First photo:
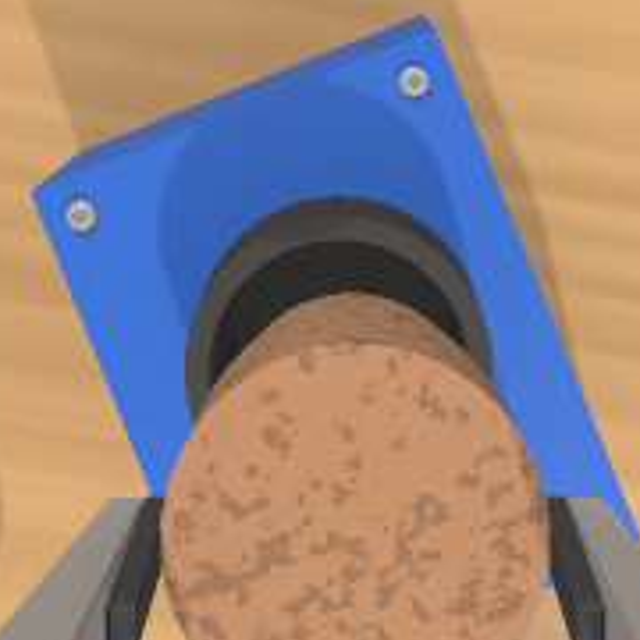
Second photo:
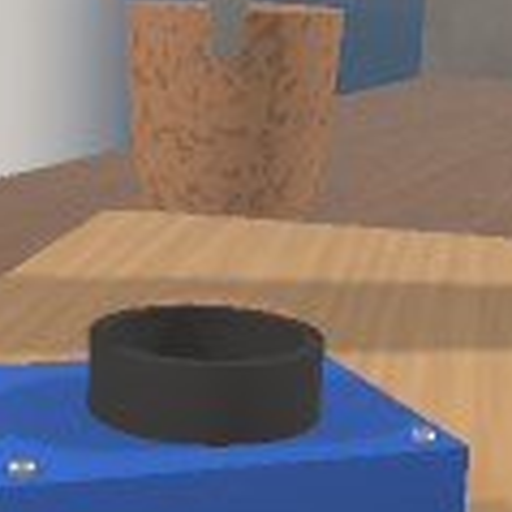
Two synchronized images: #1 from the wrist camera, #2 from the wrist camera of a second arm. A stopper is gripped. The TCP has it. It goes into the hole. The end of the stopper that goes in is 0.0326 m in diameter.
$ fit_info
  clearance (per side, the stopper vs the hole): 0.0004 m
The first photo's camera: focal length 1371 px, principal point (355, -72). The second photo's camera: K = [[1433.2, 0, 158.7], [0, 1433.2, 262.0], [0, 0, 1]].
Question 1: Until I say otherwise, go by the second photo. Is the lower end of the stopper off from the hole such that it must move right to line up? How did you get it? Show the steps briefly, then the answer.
Leading end at (224, 201), hole at (206, 333)
Gap along the axis ≈ 22.7 mm
Pushed straight in, it lands at (218, 336)
Its miss has a component of 12.4 px right
Scale that way ≈ 5.99 px/mm
Offset = 12.4 / 5.99 = 2.1 mm
Answer: no
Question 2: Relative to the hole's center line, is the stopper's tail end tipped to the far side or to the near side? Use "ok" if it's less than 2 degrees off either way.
ok
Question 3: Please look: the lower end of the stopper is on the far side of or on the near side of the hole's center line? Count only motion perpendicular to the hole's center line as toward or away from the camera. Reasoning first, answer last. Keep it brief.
The second photo: leading end at (224, 201), hole at (206, 333)
The first photo: leading end at (351, 416), hole at (338, 370)
Let g be the gap along the axis, d the offset away from the second photo's camera, and s the offset to the right in the second photo
s ≈ 2.1 mm
In the second photo it looks 21.5 mm out along the axis: 0.97 g + 0.26 d = 21.5
In the first photo it looks 1.5 mm across the axis (right is positive): -1.0 d - 0.03 s = 1.5
Solving: g = 22.6 mm, d = -1.6 mm
Answer: near side
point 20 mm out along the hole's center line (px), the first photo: (337, 426)
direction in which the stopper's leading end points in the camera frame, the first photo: [-0.01, 0.01, 1.00]
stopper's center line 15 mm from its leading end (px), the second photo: (229, 109)
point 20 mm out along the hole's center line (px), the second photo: (211, 215)
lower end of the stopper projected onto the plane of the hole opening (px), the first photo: (351, 354)
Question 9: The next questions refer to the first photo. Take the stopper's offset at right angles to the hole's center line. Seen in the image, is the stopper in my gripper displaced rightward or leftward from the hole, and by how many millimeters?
Rightward, 1.6 mm
